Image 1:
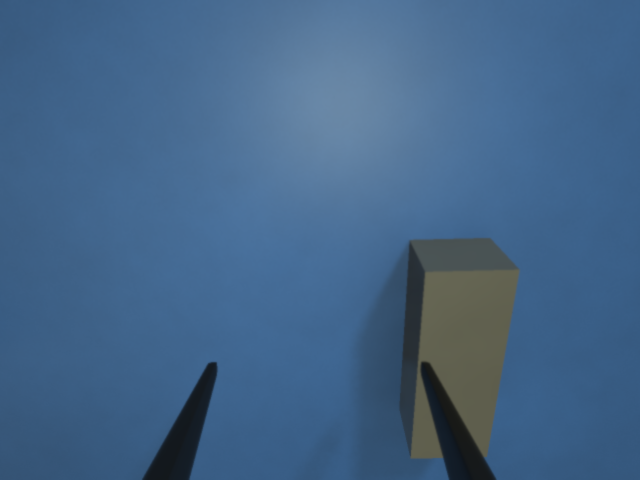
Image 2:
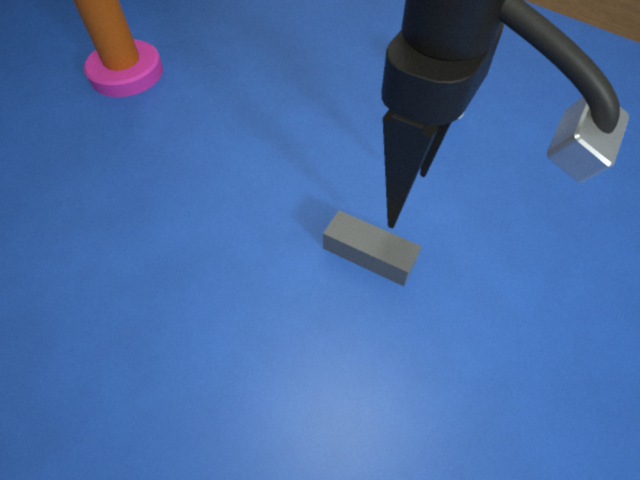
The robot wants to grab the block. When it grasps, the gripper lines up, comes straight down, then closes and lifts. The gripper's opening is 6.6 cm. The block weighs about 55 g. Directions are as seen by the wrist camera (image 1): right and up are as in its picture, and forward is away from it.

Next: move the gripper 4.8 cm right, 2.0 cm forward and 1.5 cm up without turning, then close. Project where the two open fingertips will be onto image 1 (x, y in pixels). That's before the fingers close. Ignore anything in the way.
(359, 310) and (537, 310)

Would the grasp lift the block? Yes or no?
Yes

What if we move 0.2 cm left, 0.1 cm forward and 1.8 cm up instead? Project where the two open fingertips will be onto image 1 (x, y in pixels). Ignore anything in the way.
(212, 309) and (414, 309)
